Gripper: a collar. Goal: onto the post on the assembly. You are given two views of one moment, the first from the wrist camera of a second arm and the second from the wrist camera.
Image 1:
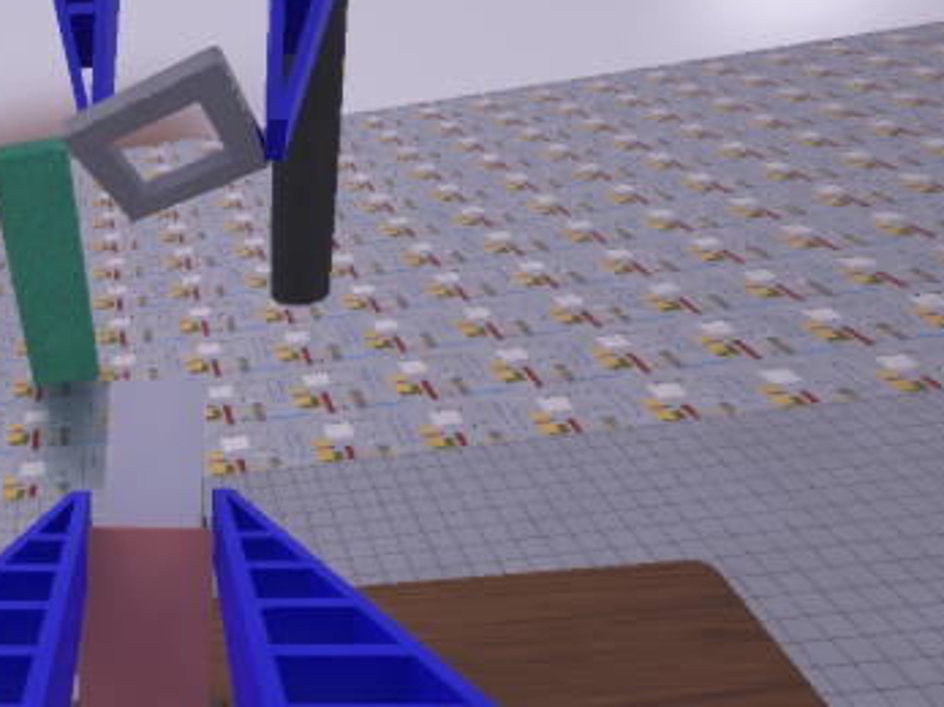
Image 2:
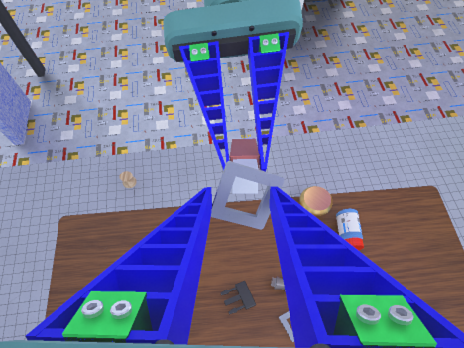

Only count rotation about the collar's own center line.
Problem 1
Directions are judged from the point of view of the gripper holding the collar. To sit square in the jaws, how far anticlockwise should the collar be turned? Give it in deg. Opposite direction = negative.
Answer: 20.1
